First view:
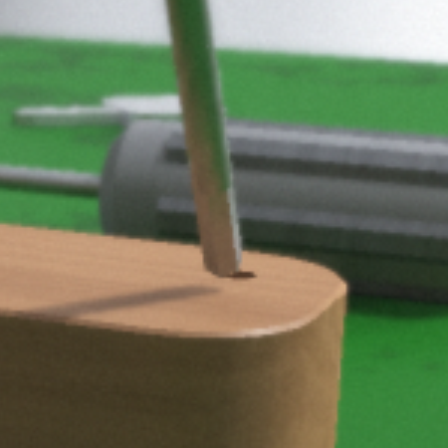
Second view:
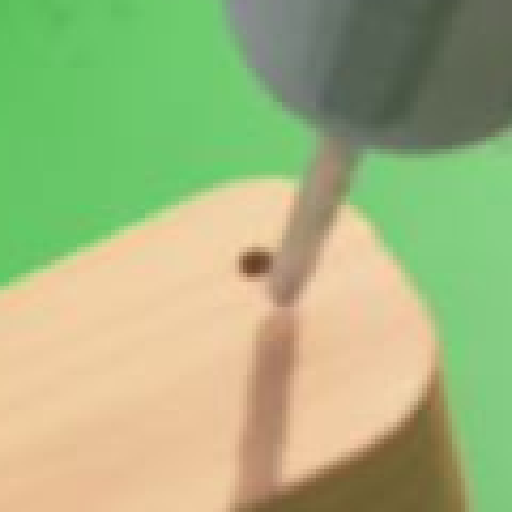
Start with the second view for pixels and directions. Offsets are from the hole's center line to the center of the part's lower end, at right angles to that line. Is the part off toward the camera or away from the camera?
toward the camera

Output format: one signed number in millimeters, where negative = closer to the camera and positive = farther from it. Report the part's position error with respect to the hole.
-6

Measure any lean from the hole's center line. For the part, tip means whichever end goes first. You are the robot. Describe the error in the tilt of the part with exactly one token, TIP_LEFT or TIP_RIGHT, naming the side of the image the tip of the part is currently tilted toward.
TIP_LEFT

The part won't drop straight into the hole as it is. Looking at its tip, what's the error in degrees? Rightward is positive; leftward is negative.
-7°

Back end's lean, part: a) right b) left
a

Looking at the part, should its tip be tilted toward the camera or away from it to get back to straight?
toward

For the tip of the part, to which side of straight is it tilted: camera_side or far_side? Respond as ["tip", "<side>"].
["tip", "far_side"]

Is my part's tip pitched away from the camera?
Yes.

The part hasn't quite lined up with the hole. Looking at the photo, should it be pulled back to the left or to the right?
It should be pulled back to the left.

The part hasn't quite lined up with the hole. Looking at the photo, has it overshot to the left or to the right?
It has overshot to the right.
